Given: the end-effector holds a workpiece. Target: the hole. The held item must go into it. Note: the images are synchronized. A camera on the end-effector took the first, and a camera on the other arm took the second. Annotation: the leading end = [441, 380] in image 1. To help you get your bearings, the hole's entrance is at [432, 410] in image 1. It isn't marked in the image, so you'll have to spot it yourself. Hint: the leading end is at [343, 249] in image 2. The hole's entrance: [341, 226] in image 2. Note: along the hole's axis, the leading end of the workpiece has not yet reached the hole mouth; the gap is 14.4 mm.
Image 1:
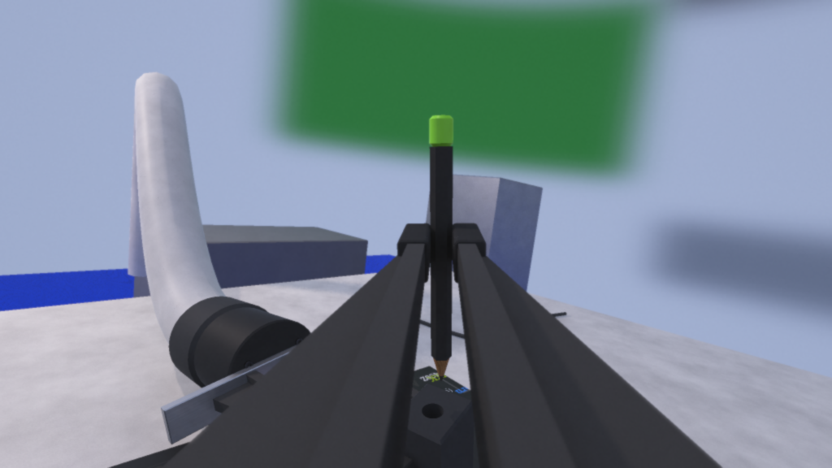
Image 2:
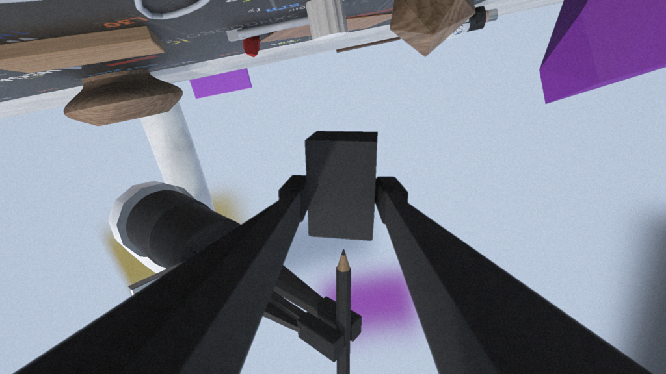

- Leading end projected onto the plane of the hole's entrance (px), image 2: [343, 223]
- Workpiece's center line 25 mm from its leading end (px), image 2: [343, 291]
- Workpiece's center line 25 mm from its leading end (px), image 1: [441, 320]
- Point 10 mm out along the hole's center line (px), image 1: [432, 388]
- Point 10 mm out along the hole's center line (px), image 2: [341, 245]
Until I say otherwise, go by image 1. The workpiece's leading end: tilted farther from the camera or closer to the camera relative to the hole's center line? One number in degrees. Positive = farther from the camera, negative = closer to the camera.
0
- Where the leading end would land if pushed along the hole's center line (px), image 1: [441, 412]
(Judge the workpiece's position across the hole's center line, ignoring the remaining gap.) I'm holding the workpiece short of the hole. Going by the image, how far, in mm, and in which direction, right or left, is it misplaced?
3 mm, right
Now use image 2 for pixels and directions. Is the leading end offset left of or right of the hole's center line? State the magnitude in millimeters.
1 mm right
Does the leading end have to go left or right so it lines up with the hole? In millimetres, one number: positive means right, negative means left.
-1
